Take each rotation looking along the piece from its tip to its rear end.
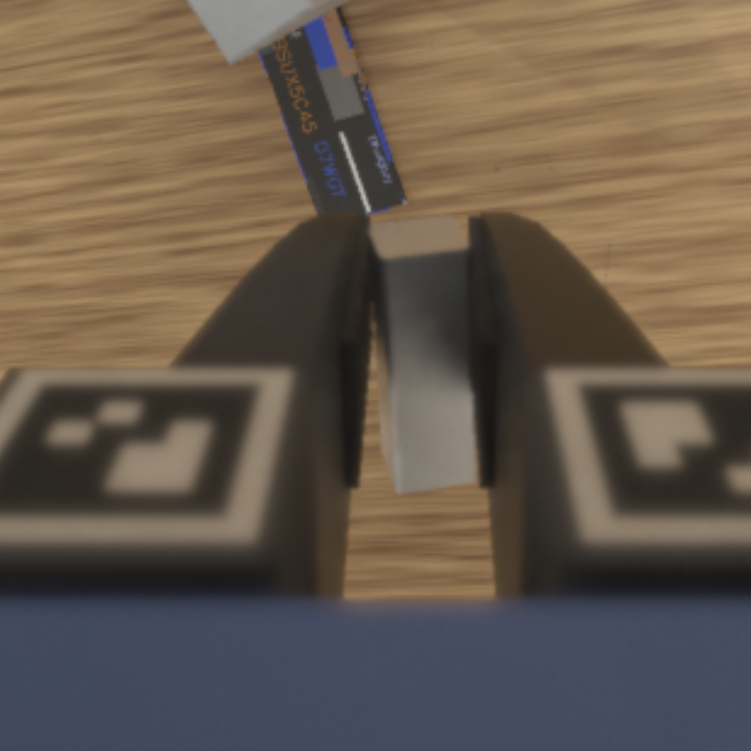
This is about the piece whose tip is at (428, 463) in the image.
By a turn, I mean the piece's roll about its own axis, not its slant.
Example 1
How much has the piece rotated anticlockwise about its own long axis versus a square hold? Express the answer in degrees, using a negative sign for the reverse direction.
-12

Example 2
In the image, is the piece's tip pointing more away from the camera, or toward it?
Away

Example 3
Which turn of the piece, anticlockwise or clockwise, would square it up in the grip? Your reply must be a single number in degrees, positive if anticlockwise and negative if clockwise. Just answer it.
+12
